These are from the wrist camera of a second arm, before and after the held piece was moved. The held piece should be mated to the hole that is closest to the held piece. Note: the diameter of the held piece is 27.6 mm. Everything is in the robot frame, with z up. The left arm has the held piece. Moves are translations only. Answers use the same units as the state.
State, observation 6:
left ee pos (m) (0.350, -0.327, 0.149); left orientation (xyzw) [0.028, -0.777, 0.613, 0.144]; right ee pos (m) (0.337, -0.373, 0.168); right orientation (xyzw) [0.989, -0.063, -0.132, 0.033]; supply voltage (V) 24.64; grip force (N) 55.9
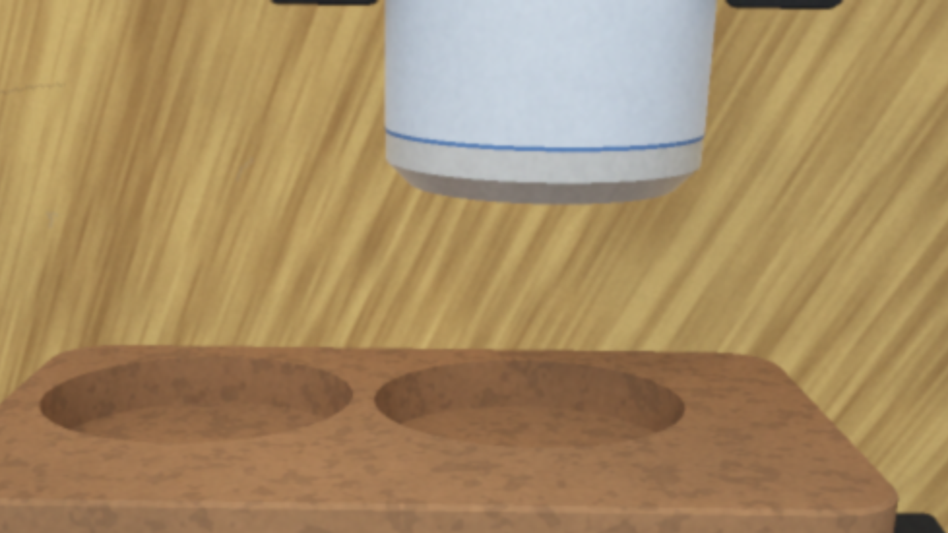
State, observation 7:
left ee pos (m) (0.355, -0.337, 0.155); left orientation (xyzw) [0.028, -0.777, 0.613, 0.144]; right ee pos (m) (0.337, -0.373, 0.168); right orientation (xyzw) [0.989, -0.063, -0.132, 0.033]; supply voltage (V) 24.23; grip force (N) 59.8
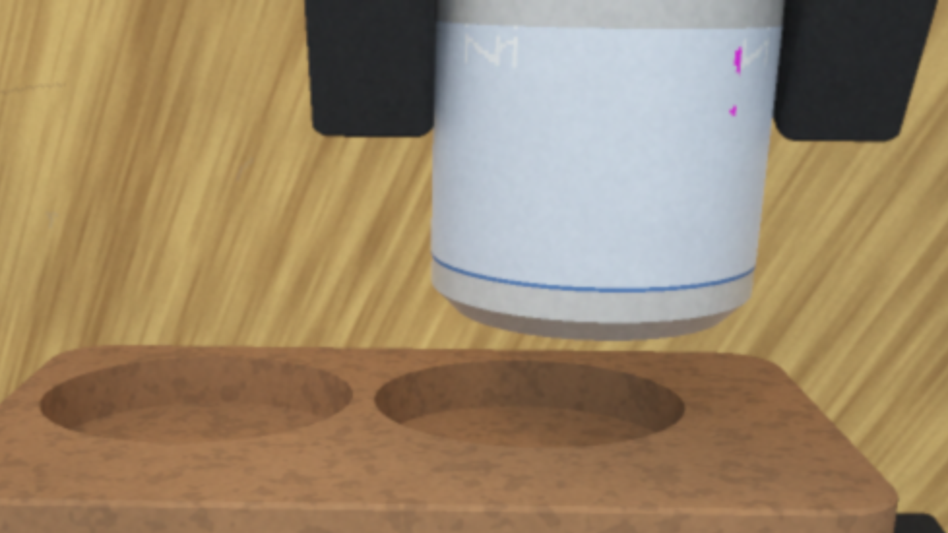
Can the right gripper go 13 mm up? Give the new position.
(0.337, -0.373, 0.181)
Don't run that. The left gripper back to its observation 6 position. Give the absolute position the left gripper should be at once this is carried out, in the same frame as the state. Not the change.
(0.350, -0.327, 0.149)
